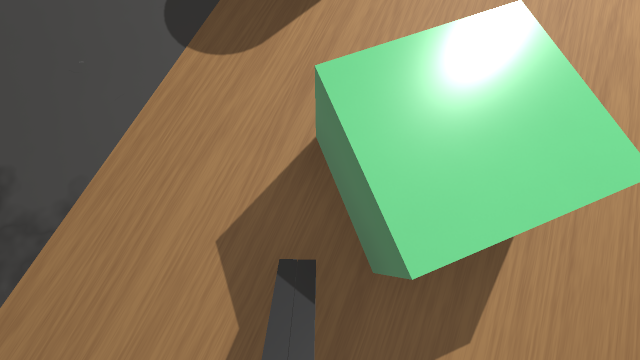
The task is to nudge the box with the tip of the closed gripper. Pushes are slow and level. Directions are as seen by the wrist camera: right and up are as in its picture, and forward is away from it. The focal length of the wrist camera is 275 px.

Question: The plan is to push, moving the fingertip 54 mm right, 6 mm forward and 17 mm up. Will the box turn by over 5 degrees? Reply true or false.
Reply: true
